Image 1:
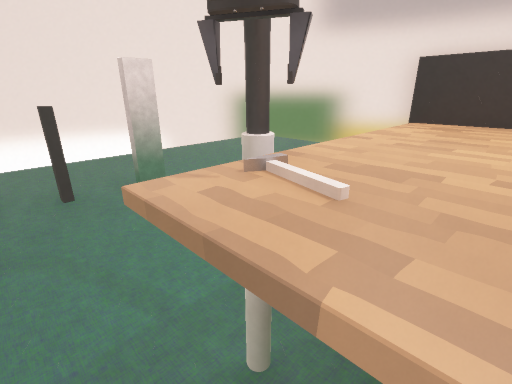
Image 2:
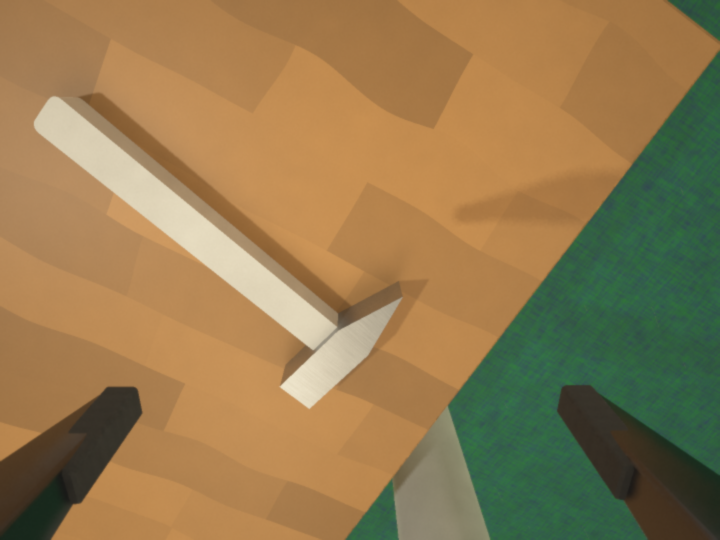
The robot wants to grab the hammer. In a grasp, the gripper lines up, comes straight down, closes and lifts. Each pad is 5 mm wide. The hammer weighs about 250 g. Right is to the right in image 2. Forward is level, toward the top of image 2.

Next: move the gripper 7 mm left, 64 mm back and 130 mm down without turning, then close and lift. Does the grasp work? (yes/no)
yes
